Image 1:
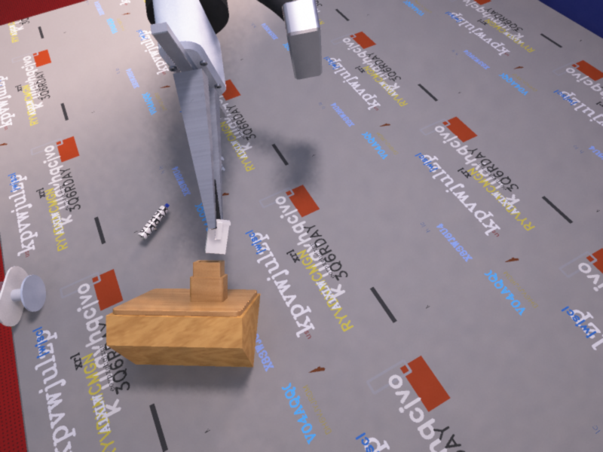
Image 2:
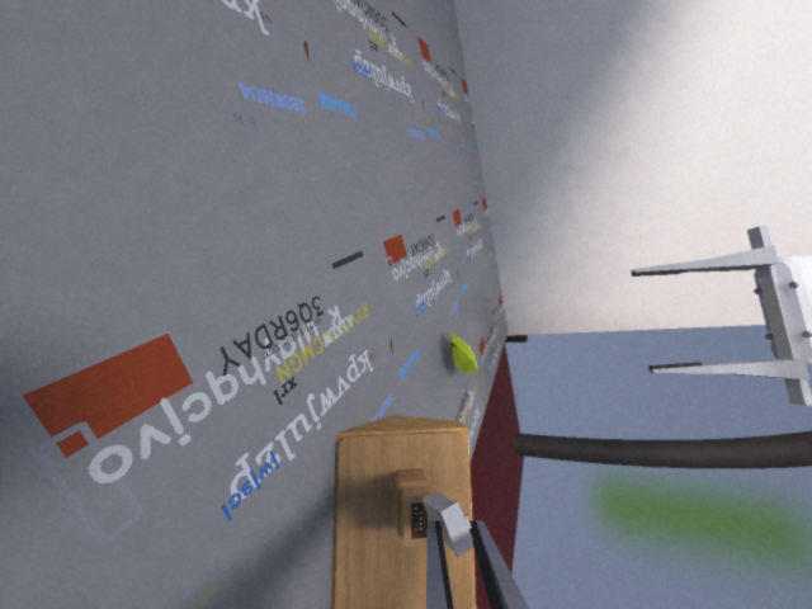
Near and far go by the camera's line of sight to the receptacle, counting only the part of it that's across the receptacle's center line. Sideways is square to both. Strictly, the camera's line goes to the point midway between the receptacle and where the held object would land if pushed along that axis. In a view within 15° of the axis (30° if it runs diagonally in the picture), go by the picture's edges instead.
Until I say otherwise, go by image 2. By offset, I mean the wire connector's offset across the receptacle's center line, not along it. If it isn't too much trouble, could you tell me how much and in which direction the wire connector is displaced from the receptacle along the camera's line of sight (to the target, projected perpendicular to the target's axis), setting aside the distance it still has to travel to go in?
3 mm toward the camera
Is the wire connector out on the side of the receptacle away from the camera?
No
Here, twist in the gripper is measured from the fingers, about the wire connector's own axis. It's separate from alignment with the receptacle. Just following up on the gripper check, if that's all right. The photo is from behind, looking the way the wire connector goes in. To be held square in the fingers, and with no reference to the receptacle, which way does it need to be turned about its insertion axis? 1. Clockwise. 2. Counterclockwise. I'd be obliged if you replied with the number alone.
1
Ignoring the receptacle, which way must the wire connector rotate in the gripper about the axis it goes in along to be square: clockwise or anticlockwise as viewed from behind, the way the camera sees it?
clockwise
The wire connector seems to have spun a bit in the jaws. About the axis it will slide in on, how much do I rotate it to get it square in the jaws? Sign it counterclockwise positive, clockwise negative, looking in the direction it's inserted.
-23°
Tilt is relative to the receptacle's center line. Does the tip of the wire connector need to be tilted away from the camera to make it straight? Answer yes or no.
no
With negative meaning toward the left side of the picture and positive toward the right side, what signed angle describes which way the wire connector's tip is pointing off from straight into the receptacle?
-11°
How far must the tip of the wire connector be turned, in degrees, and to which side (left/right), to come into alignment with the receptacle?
11 degrees, right
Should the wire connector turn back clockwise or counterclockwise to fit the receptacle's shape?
clockwise
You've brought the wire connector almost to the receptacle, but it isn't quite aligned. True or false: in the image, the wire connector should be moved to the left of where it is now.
True
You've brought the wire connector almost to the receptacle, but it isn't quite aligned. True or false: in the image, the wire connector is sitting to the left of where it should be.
False
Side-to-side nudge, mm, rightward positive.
-7 mm
